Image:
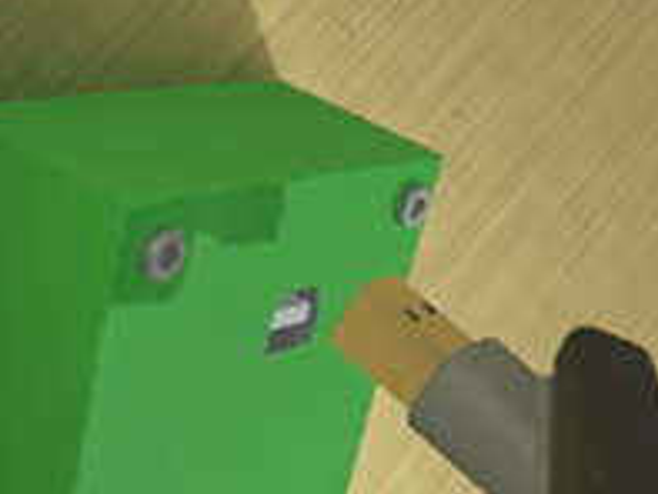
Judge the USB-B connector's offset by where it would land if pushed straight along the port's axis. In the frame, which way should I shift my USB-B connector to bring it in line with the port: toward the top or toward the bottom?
bottom
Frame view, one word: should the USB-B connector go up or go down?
down
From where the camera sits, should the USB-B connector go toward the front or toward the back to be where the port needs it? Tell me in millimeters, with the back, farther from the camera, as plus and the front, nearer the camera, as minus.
+8 mm
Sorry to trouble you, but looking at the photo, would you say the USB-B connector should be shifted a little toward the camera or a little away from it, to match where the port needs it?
away
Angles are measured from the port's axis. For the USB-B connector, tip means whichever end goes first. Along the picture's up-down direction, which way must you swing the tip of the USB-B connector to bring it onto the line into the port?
Downward
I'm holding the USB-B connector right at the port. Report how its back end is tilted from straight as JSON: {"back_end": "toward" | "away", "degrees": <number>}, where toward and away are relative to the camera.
{"back_end": "away", "degrees": 11}
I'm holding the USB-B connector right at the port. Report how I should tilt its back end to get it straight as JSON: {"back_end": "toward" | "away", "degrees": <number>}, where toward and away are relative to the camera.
{"back_end": "toward", "degrees": 11}
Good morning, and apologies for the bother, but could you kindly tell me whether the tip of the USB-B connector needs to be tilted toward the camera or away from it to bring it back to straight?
Away
